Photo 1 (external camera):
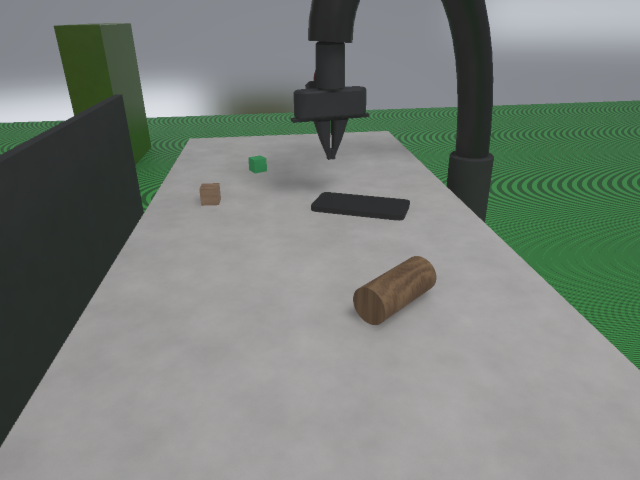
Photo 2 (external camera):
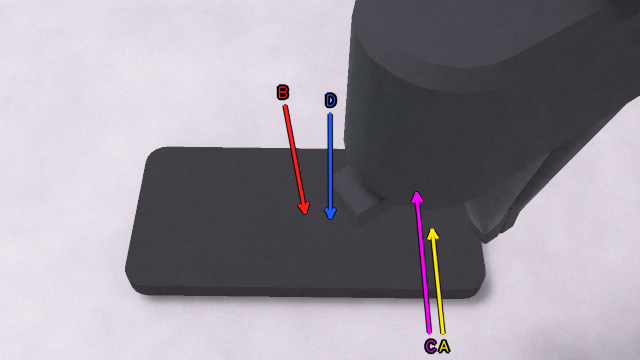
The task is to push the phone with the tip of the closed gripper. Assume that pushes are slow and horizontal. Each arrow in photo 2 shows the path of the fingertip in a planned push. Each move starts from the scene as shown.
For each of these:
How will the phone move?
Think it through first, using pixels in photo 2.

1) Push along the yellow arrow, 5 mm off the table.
Center of mass: (306, 218)
Path: (442, 332) to (432, 230)
Looking along the push, its line passes 56 mm right of the center of mass.
Pushing on the right turns it counterclockwise.
Answer: It slides, and turns counterclockwise by about 20° (seen from above).

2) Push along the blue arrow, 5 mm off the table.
Center of mass: (306, 218)
Path: (330, 114) to (330, 217)
Looking along the push, its line passes 11 mm left of the center of mass.
Pushing on the left turns it clockwise.
Answer: It slides, and turns clockwise by about 15° (seen from above).
